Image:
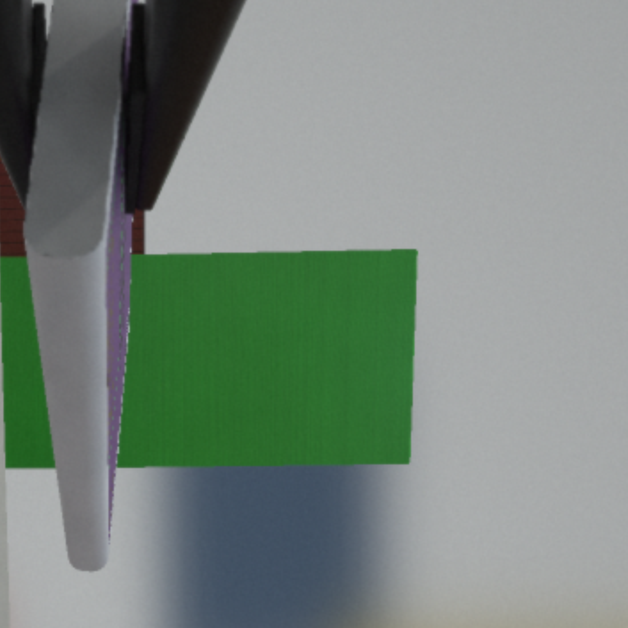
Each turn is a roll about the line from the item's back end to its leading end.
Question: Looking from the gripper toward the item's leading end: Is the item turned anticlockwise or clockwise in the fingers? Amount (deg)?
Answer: Clockwise, 5°

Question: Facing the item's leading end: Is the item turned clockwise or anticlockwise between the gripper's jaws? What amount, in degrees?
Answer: Anticlockwise, 5°
